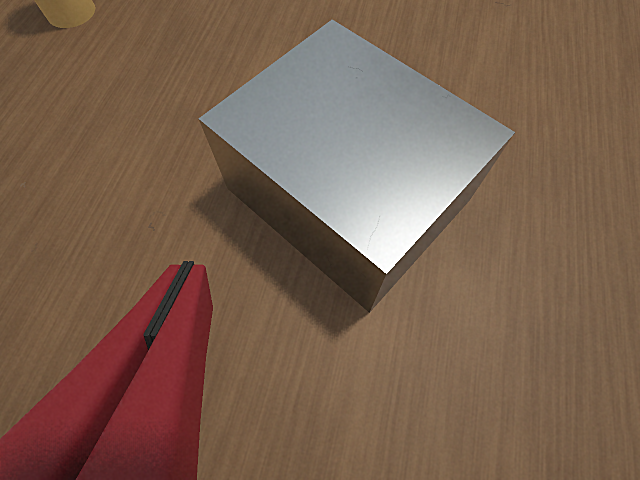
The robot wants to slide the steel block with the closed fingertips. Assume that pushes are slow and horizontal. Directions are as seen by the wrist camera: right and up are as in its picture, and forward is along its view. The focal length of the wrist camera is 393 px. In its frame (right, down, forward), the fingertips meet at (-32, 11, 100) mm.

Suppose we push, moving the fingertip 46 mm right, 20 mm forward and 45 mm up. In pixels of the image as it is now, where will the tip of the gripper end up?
(364, 128)

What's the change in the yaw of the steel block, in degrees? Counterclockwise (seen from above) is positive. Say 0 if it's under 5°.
0

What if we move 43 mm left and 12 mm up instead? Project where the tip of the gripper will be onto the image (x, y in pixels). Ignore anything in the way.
(25, 238)
